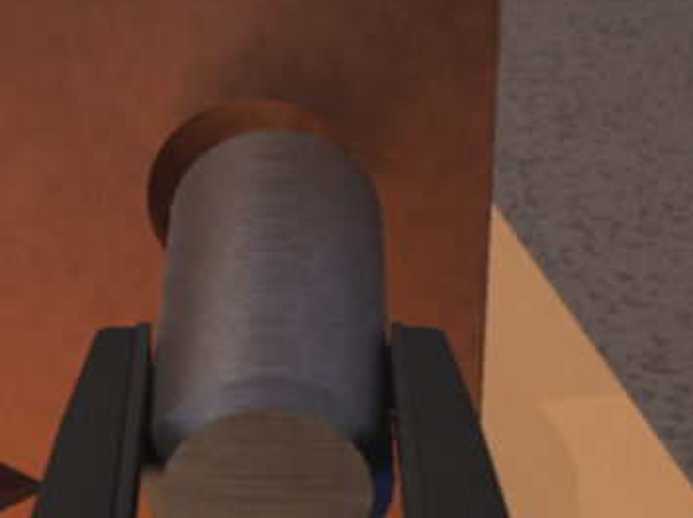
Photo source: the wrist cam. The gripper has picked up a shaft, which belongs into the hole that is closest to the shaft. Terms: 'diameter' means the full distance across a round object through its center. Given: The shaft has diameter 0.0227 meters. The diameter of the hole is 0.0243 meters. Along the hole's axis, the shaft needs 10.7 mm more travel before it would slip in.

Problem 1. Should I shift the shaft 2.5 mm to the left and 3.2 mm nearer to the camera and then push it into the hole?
Not yet. That move goes the wrong way. Swing the shaft's tail end 6.1° nearer to the camera, pivoting on its tip. Shift the shaft 2.5 mm to the left and 3.2 mm further from the camera. Then push it straight in.
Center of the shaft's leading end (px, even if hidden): [276, 212]
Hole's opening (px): [253, 198]
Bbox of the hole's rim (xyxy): [147, 99, 360, 293]
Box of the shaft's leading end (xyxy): [191, 138, 362, 284]
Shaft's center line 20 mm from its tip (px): [273, 316]
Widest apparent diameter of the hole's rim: 215 px
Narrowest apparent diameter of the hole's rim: 194 px
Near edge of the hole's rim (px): [254, 99]
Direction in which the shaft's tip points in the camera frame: [0.02, -0.51, 0.86]
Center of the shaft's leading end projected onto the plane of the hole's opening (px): [276, 172]
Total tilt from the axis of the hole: 6.2°
